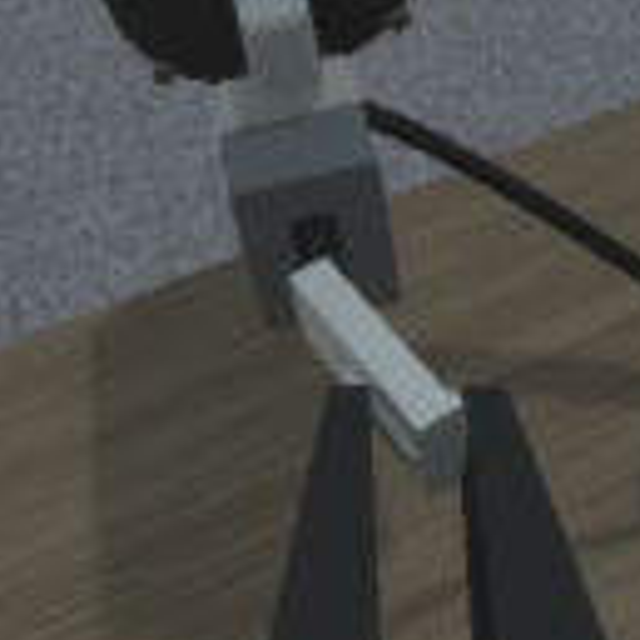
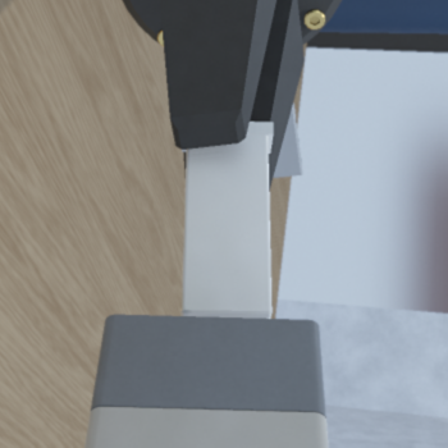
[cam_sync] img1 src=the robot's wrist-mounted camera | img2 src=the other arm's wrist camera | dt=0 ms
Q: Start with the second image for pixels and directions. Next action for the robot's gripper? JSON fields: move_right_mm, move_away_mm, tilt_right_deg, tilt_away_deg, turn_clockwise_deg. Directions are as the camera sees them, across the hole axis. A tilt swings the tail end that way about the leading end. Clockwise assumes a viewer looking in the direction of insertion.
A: {"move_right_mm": -1.7, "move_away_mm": -1.8, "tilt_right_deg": 1, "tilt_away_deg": 22, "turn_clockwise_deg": 1}

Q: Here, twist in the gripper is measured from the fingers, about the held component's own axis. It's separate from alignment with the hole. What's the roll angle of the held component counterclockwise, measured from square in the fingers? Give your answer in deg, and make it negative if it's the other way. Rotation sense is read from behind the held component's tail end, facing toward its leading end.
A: +12.0
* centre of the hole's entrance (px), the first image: x=320, y=251
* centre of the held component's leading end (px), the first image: x=314, y=298
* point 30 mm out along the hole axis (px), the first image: x=358, y=429
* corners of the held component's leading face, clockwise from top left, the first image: x=286, y=276, x=325, y=254, x=341, y=318, x=305, y=339
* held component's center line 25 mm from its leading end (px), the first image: x=426, y=427
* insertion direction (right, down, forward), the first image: [-0.14, -0.67, 0.73]
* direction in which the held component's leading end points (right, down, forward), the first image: [-0.50, -0.55, 0.67]
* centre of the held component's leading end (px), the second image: x=226, y=319
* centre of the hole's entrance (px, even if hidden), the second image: x=211, y=369
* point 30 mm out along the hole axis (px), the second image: x=218, y=205
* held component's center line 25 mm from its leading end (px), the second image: x=226, y=155
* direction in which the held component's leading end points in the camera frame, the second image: [0.00, 0.83, -0.56]
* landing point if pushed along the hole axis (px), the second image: x=224, y=379
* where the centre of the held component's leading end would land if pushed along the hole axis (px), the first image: x=304, y=245
